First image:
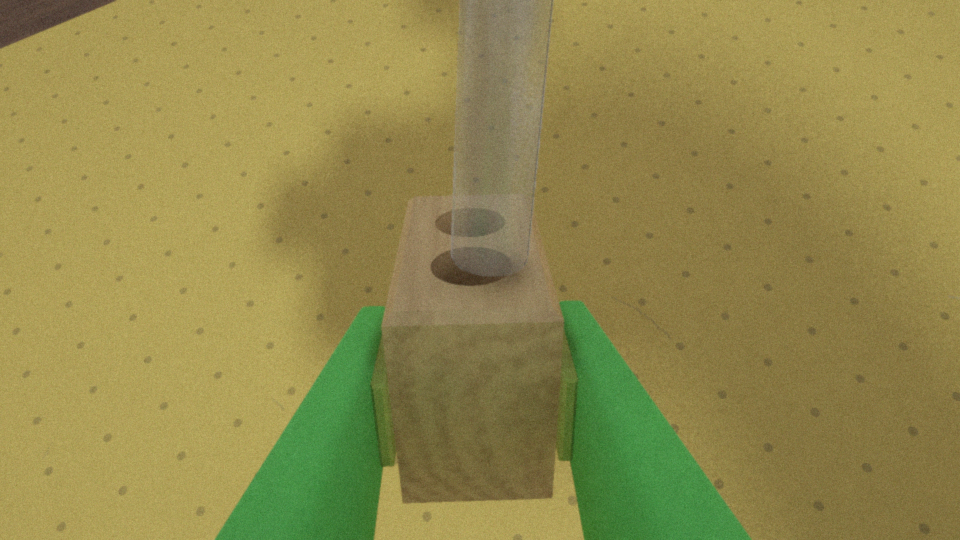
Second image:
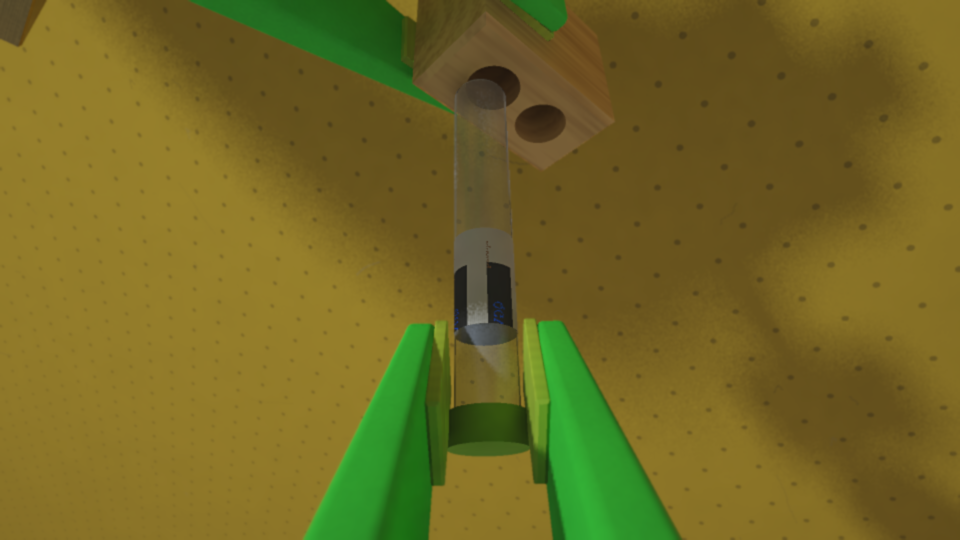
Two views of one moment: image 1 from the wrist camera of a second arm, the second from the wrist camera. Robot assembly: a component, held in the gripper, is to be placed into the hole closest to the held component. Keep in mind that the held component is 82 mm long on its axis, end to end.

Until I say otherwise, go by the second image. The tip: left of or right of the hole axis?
left

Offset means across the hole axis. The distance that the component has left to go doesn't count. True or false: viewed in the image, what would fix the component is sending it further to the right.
True

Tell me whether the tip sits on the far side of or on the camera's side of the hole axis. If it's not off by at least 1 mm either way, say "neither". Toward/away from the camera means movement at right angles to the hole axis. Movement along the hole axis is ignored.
neither

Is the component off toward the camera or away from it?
away

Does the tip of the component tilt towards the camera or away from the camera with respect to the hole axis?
towards
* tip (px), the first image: [489, 261]
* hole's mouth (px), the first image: [471, 265]
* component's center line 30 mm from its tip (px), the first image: [502, 59]
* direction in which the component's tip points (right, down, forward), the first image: [-0.05, 0.90, 0.42]
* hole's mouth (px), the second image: [493, 88]
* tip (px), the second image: [480, 96]
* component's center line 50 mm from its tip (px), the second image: [484, 283]
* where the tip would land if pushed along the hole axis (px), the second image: [479, 91]
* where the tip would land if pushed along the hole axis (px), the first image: [489, 269]

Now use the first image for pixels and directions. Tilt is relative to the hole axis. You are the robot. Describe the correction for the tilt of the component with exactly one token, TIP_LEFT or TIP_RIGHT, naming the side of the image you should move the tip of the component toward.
TIP_RIGHT

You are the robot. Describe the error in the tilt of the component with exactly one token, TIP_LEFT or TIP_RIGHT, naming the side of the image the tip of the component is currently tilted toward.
TIP_LEFT

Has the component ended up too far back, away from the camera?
No

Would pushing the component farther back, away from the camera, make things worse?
No
